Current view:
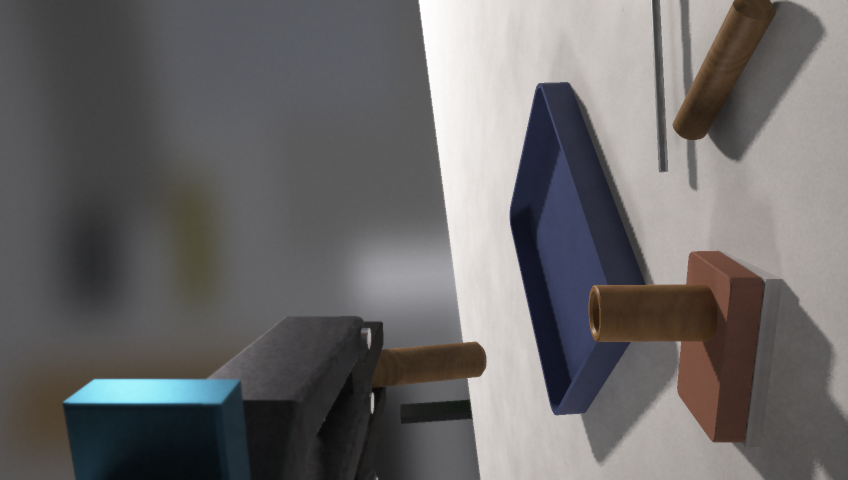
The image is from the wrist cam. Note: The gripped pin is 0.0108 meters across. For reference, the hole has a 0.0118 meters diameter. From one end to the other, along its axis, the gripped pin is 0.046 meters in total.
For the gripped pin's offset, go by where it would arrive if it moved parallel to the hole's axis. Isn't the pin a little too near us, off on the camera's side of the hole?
No
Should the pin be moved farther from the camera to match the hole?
No
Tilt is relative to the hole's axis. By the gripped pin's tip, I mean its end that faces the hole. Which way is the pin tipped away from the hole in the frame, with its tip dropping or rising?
rising
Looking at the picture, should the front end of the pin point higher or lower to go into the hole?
lower
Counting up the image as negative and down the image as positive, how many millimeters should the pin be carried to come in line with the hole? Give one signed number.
-13.4 mm
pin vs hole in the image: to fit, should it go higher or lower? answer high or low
high
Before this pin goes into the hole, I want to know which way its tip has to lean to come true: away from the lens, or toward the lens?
Toward the lens
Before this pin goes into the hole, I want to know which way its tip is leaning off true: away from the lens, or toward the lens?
Away from the lens
